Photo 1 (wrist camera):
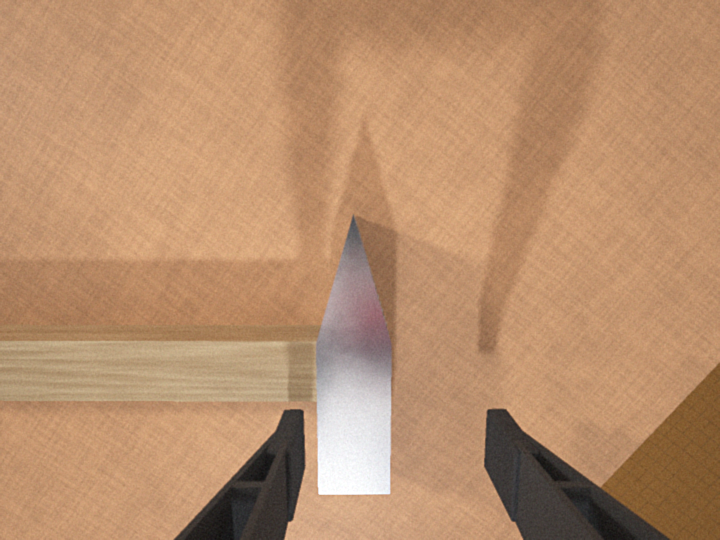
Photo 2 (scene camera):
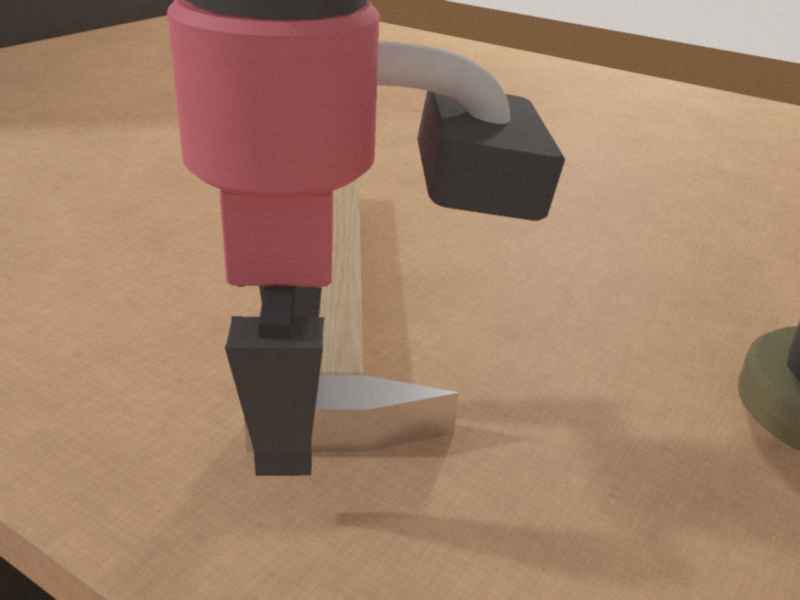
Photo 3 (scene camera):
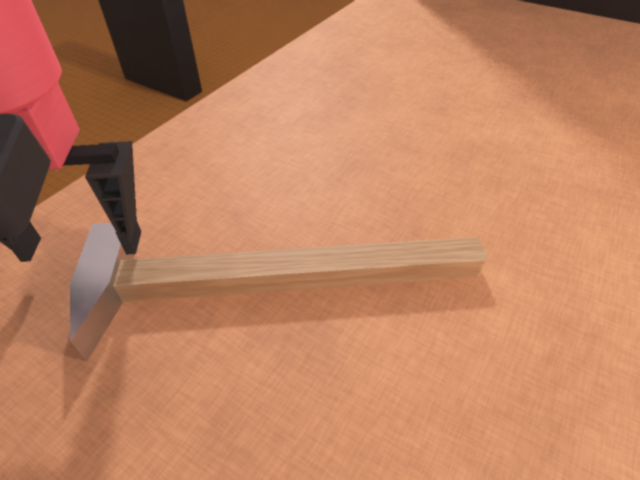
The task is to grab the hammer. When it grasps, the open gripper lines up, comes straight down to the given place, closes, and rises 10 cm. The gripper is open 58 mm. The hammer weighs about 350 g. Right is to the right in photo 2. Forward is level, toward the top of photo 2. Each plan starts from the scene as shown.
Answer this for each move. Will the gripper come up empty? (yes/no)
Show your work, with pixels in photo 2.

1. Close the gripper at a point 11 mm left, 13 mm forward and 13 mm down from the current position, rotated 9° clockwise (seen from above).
Open fingertips: (251, 465) and (282, 378)
Their height above the table: 8 mm
Way in: clear.
The fingers overlap it by 15 mm from their tips.
Width at the pads: 25 mm
Once gripped, the pads press on it head-on.
Weight: about 350 g
Center of mass: (334, 386), 35 mm horizontally from the middle of where it's gripped
The pads can hold that.
Answer: no

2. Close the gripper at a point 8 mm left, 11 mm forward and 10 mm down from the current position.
Open fingertips: (277, 374) and (267, 462)
Their height above the table: 12 mm
Way in: clear.
The fingers overlap it by 12 mm from their tips.
Width at the pads: 22 mm
Once gripped, the pads press on it head-on.
Weight: about 350 g
Center of mass: (334, 386), 32 mm horizontally from the middle of where it's gripped
The pads can hold that.
Answer: no
